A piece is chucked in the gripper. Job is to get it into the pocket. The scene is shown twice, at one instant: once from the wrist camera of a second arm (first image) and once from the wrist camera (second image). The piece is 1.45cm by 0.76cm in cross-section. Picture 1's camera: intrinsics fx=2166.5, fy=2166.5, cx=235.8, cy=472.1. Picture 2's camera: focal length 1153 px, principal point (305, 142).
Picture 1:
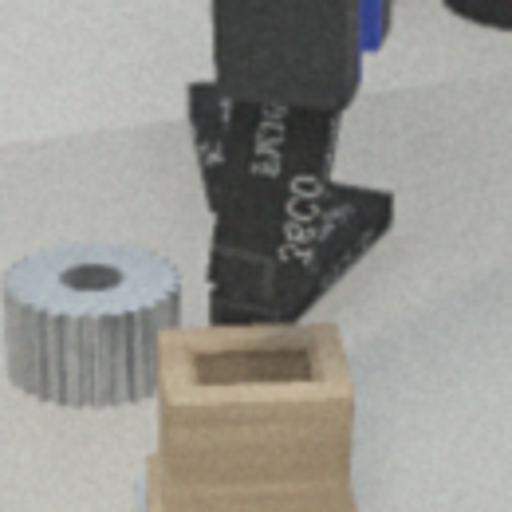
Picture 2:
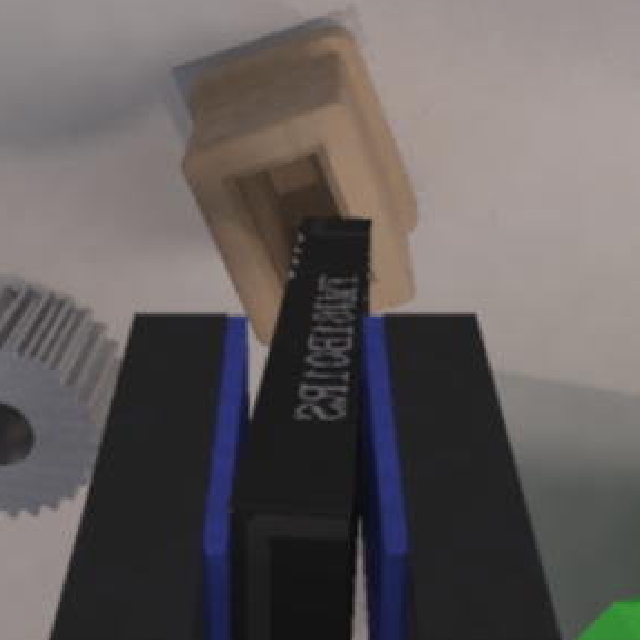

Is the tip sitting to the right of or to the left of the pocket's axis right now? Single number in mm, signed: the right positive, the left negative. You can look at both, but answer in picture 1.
0.4

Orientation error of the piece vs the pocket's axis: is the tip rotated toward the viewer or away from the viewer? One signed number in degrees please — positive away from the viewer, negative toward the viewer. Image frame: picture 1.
-1

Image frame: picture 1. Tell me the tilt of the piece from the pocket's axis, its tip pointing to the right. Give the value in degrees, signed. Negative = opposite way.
-7

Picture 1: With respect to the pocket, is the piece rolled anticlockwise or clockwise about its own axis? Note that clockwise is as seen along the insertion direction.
clockwise

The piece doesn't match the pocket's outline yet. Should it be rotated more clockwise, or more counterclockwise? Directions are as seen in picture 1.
It should be rotated more counterclockwise.

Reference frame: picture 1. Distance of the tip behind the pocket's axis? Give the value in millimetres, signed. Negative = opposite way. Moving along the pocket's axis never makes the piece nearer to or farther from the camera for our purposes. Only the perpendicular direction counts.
-4.8

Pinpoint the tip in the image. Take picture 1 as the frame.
(258, 284)

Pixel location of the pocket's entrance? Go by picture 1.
(254, 360)

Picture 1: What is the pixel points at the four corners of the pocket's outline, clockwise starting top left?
(193, 344), (307, 340), (315, 377), (199, 381)

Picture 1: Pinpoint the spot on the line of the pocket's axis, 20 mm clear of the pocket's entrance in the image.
(256, 245)

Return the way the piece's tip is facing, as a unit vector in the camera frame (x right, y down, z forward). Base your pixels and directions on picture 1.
[-0.14, 0.83, 0.54]

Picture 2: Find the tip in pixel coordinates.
(337, 278)

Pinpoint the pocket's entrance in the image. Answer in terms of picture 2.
(300, 231)

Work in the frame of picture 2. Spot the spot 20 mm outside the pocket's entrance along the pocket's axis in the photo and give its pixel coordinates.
(295, 306)

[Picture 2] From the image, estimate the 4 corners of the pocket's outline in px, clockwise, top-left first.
(234, 184), (315, 155), (364, 277), (286, 303)

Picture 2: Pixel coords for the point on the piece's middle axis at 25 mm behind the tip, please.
(323, 373)

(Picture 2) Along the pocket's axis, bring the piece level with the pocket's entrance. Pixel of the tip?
(336, 219)

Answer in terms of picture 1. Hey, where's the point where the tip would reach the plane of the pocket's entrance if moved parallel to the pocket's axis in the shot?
(256, 377)
